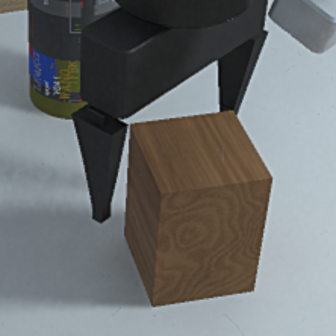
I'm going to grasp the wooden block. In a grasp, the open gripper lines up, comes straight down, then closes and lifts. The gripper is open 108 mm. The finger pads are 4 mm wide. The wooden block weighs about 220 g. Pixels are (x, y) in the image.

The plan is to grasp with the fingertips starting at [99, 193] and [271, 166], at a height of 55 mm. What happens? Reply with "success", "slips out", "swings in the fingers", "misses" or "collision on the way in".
success
